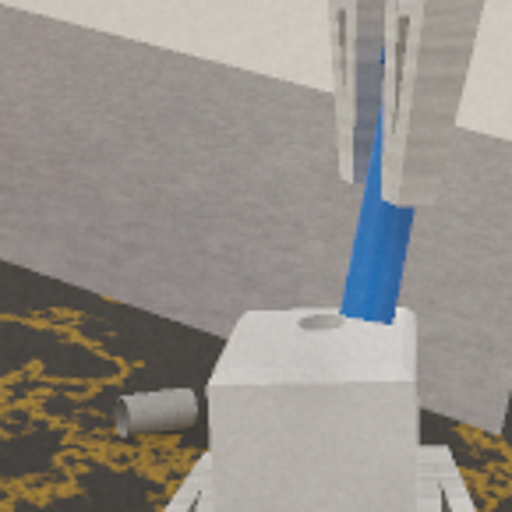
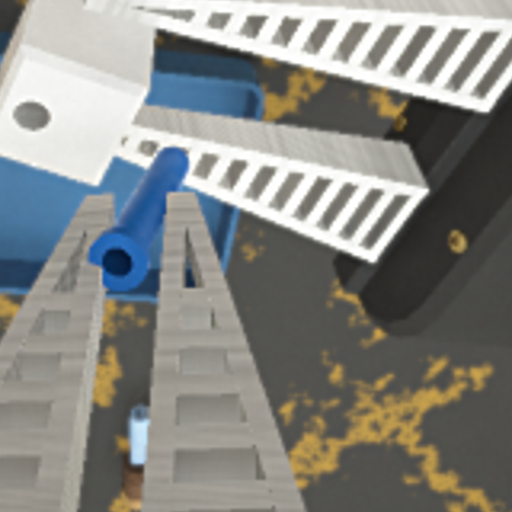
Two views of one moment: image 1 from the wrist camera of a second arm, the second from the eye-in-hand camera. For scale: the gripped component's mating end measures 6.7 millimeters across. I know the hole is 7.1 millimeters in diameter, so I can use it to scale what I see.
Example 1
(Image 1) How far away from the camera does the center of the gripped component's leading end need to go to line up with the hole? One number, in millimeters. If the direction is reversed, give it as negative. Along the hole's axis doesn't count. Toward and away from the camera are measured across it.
26
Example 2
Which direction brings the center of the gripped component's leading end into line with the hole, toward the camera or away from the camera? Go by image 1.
Away
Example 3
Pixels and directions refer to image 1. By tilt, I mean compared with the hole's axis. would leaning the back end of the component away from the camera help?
no
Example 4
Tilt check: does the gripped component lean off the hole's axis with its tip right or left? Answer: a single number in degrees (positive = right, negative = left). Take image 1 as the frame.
-14
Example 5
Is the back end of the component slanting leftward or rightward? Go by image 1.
It slants rightward.
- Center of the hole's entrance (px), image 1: (321, 322)
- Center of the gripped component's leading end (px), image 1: (366, 319)
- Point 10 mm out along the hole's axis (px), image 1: (318, 256)
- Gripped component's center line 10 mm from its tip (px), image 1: (381, 238)
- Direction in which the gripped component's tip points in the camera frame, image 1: [-0.18, 0.97, -0.15]
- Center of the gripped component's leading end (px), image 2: (172, 163)
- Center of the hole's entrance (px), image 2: (32, 116)
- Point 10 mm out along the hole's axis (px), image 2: (22, 153)
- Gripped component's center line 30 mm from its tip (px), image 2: (124, 249)
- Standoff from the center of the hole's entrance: 10 mm
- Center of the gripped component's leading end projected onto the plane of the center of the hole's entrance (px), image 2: (174, 127)
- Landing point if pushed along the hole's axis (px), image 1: (368, 393)
